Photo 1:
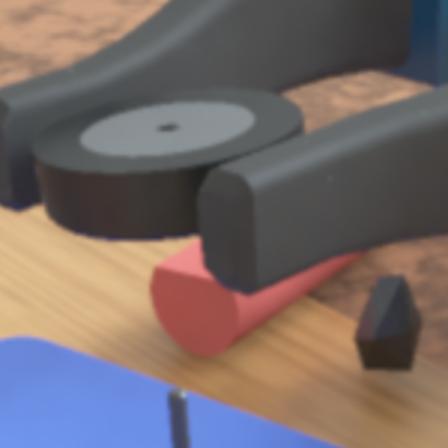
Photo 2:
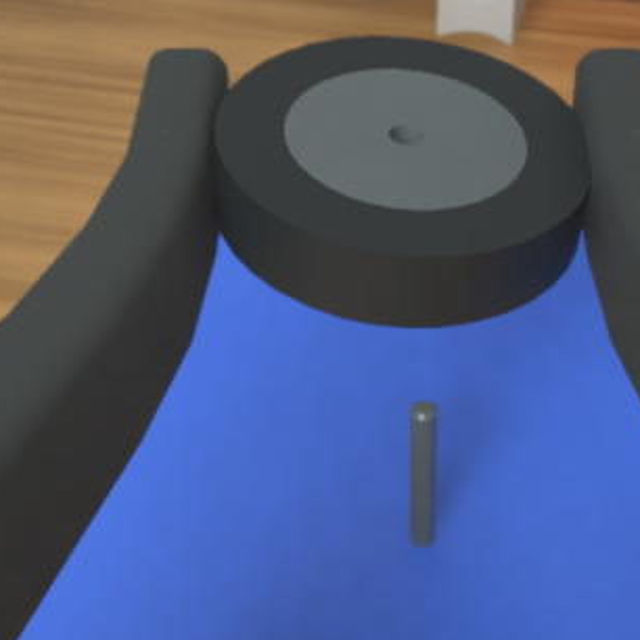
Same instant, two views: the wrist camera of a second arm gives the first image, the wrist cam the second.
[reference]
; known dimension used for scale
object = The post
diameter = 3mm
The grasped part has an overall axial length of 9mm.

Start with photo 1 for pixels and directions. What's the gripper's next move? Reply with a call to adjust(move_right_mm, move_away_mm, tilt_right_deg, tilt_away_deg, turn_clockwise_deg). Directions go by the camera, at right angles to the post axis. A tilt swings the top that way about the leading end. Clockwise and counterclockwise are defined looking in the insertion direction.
adjust(-2.5, 1.6, 5, -3, 0)
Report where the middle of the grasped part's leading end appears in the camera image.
x=179, y=197
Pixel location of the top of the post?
x=176, y=390
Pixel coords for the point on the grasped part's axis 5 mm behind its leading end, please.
x=172, y=159
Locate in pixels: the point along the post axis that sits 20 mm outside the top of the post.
x=165, y=258
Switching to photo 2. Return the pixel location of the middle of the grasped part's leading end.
x=397, y=209
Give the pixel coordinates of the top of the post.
x=424, y=407
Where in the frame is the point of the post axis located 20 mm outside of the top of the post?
x=425, y=272
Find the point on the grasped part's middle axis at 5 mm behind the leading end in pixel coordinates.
x=402, y=168
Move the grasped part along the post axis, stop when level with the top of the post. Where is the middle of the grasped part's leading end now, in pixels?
x=397, y=411
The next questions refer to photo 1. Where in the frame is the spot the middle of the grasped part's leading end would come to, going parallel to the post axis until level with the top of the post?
x=194, y=394
